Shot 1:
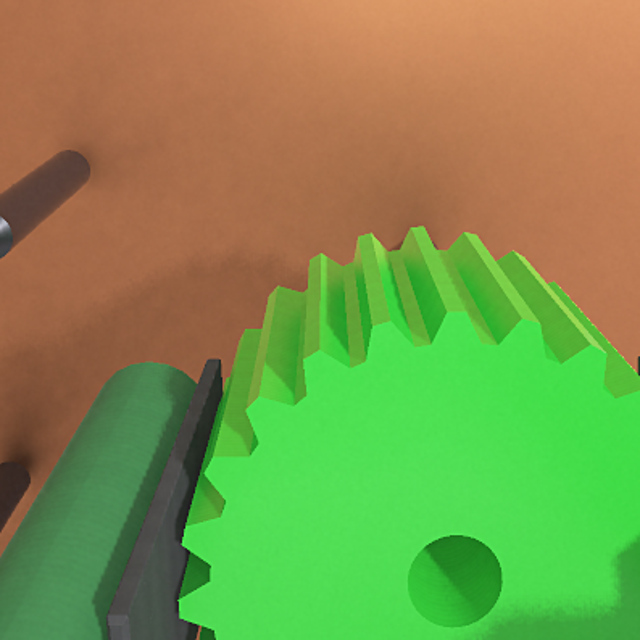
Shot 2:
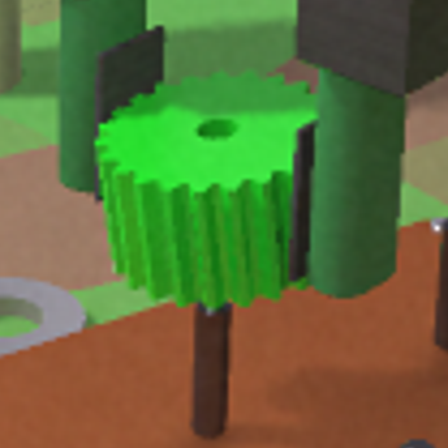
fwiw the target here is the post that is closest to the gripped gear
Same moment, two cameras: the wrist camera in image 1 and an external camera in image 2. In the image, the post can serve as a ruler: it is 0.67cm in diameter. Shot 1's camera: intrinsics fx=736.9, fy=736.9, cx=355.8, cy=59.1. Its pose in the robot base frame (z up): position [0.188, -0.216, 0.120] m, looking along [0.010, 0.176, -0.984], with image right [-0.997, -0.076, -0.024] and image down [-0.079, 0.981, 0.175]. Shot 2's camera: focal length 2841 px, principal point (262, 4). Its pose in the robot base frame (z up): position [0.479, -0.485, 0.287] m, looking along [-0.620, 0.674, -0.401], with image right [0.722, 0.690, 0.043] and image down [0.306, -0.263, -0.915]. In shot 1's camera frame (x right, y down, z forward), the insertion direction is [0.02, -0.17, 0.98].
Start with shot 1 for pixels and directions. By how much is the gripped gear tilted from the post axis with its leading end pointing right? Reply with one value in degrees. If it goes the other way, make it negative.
-5
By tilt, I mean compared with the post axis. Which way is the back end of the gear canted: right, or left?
It's canted right.
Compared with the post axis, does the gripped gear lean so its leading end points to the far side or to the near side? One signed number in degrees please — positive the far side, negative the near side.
+7
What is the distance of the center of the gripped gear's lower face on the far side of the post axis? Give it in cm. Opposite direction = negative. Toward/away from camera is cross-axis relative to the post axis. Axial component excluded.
+0.05
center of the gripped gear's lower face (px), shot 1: (416, 418)
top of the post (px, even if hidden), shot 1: (432, 350)
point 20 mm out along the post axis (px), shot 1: (447, 465)
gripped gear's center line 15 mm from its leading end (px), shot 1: (438, 509)
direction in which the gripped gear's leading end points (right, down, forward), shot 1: [-0.04, -0.05, 1.00]
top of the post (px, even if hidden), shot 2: (213, 299)
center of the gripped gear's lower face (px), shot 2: (230, 243)
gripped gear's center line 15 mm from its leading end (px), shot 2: (222, 170)
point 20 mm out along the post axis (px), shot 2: (218, 200)
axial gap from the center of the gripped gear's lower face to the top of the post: 1.19 cm
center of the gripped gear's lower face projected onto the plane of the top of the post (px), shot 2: (228, 302)
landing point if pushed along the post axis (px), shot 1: (411, 356)
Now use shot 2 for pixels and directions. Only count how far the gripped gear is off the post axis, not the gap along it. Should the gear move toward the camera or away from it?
away
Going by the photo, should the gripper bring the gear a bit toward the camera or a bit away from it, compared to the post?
A bit away from the camera, 0.9 mm.
